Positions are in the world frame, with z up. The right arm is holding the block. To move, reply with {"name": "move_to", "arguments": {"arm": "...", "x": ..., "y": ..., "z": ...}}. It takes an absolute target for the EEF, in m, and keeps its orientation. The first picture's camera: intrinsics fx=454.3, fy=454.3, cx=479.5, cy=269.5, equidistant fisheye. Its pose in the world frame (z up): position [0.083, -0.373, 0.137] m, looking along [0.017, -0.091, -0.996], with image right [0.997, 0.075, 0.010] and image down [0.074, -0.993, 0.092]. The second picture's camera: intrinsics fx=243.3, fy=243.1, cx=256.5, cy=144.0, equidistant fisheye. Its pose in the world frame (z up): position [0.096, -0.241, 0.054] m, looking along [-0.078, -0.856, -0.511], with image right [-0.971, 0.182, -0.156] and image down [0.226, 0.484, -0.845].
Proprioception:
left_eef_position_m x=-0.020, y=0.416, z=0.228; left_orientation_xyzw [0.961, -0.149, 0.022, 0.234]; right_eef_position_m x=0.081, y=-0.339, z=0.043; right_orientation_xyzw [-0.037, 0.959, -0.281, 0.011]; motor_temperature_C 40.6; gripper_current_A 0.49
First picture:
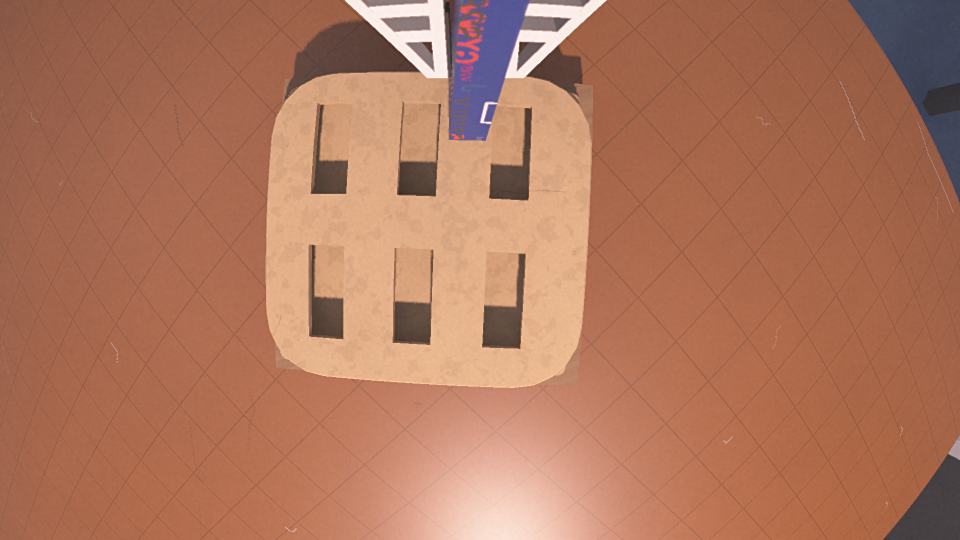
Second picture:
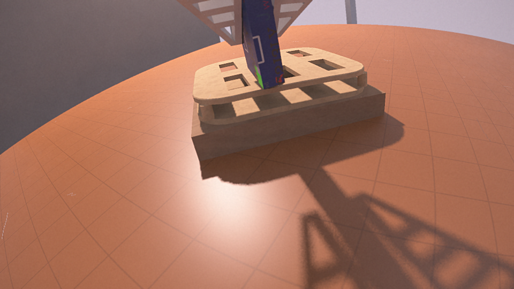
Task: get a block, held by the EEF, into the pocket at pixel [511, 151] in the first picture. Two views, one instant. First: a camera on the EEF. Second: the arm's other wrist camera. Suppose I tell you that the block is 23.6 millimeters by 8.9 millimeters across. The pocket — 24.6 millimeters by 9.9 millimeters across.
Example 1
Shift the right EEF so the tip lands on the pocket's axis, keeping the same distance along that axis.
{"name": "move_to", "arguments": {"arm": "right", "x": 0.093, "y": -0.351, "z": 0.043}}
